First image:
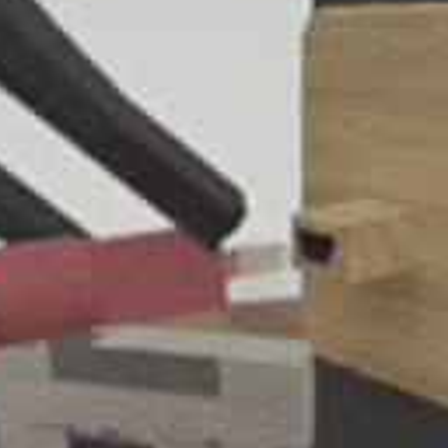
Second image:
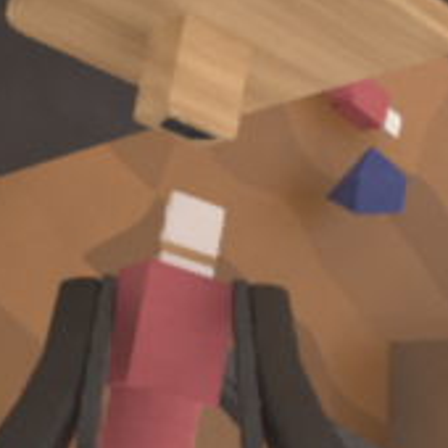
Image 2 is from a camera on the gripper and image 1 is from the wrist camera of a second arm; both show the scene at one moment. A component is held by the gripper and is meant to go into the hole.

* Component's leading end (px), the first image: (269, 254)
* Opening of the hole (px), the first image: (315, 247)
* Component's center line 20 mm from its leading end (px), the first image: (126, 277)
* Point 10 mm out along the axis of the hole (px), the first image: (254, 259)
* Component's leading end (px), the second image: (193, 203)
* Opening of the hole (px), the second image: (184, 130)
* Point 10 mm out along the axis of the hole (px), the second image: (171, 201)
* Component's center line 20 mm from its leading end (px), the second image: (164, 350)
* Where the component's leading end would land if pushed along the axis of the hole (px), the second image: (204, 135)
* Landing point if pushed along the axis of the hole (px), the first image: (328, 243)

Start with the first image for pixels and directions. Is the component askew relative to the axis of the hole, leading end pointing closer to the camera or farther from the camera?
Closer

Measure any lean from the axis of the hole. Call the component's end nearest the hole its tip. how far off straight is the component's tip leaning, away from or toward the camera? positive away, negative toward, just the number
-2°

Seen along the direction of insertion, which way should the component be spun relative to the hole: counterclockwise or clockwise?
It should be spun clockwise.

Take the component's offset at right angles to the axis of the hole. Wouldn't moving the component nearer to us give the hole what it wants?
No

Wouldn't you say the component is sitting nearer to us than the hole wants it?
Yes
